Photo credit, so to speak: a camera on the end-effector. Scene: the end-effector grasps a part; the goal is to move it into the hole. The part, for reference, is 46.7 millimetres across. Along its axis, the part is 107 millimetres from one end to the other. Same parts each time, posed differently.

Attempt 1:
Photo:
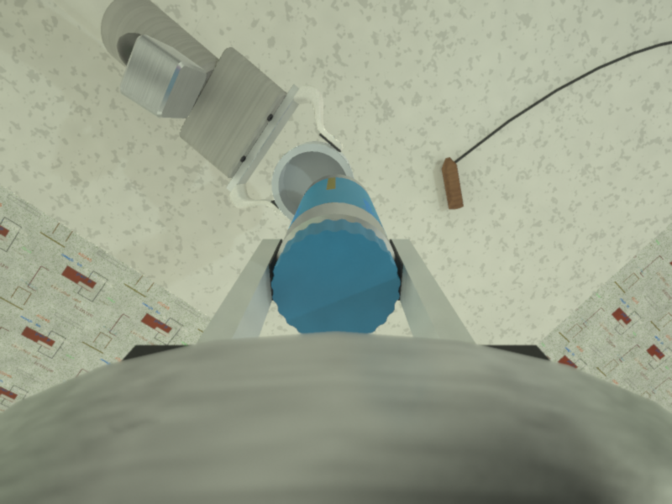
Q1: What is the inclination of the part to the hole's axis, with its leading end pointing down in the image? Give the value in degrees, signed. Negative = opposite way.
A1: 0
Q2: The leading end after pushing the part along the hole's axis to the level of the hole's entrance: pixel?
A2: (336, 205)
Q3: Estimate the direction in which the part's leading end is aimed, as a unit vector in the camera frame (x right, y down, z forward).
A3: [0.00, -0.39, 0.92]

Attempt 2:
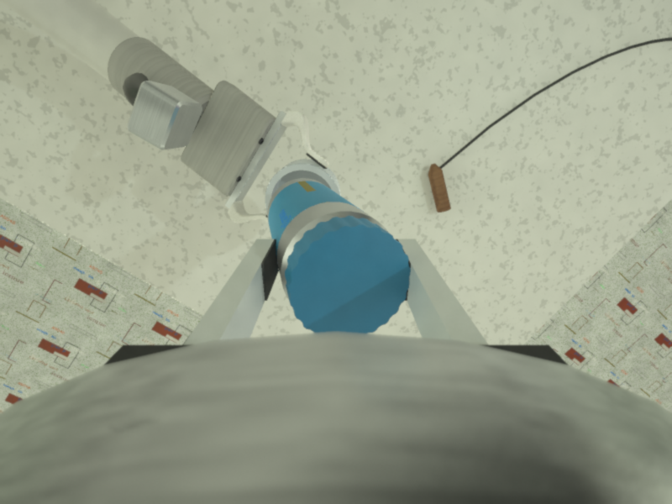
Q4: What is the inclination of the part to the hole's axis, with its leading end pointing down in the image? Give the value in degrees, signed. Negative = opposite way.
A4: +1
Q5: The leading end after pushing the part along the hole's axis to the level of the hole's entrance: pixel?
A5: (307, 202)
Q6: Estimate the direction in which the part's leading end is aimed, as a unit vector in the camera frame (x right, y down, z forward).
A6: [-0.26, -0.35, 0.90]

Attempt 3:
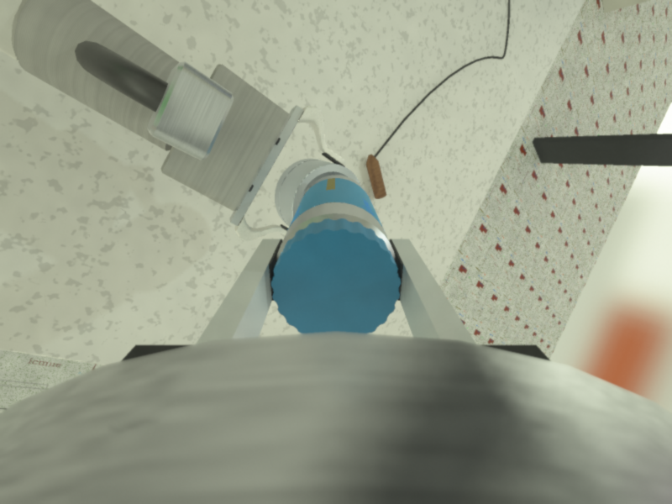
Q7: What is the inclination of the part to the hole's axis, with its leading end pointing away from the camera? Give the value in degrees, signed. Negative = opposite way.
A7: +28
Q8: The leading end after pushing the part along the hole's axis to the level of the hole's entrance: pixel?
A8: (327, 205)
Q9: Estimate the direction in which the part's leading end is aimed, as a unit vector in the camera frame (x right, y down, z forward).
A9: [0.00, -0.38, 0.92]
